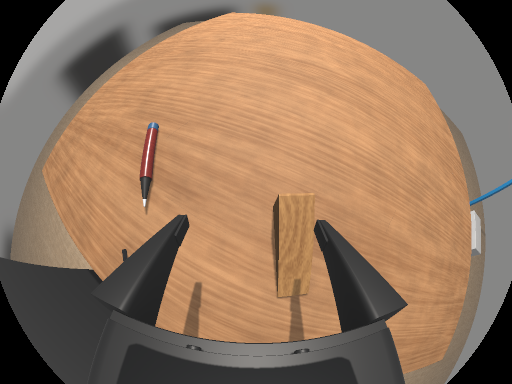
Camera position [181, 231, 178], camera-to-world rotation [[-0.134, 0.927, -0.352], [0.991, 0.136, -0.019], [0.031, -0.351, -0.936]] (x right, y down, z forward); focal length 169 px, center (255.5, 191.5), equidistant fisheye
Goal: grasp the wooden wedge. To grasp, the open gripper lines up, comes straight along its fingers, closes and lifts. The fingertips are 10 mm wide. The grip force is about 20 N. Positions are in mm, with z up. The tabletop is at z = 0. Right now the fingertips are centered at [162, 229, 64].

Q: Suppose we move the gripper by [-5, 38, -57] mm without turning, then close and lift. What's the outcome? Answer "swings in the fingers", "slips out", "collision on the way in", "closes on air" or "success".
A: success
